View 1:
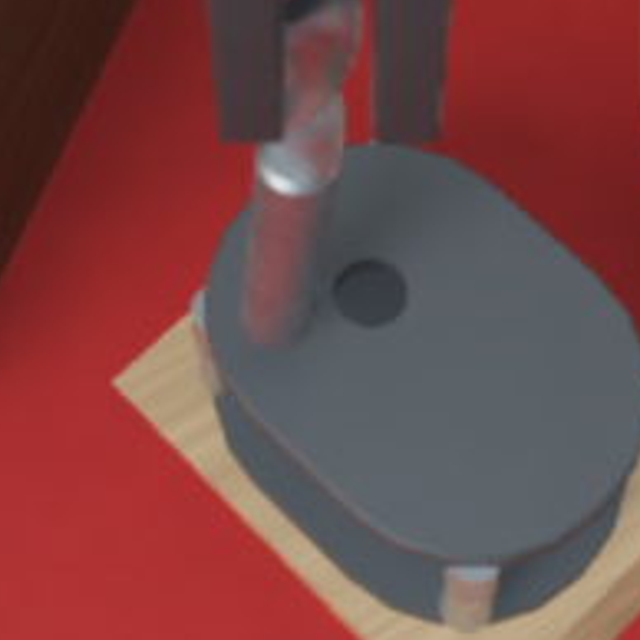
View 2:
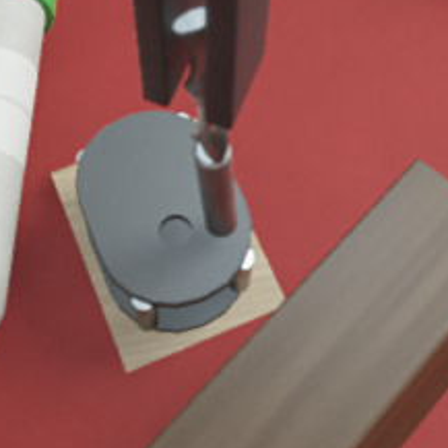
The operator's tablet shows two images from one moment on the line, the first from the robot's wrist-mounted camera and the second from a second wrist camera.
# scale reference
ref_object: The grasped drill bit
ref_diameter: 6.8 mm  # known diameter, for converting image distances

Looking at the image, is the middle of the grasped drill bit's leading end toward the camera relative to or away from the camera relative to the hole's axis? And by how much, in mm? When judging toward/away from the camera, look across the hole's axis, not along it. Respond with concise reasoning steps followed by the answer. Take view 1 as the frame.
View 1: leading end at [277, 318], hole at [370, 293]
View 2: leading end at [221, 223], hole at [175, 230]
Let g be the gap along the axis, d the offset away from view 1's camera, and s the offset to the right in view 1
s ≈ -8.7 mm
In view 1 it looks -2.7 mm out along the axis: 0.39 g + 0.92 d + 0.05 s = -2.7
In view 2 it looks 0.7 mm out along the axis: 0.35 g - 0.84 d + 0.42 s = 0.7
Solving: g = 3.2 mm, d = -3.8 mm
Answer: 3.8 mm toward
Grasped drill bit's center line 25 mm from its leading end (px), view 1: [292, 203]
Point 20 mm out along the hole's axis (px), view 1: [374, 201]
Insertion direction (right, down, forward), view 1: [0.00, 0.50, 0.86]
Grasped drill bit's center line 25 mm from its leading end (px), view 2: [214, 172]
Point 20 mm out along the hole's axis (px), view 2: [173, 194]
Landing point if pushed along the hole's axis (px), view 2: [221, 228]
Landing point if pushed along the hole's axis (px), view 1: [278, 331]
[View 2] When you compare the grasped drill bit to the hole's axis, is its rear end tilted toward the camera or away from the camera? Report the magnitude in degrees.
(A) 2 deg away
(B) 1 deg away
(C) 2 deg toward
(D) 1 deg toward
A
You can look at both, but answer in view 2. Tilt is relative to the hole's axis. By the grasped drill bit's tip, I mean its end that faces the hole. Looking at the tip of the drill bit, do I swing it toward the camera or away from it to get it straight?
Away
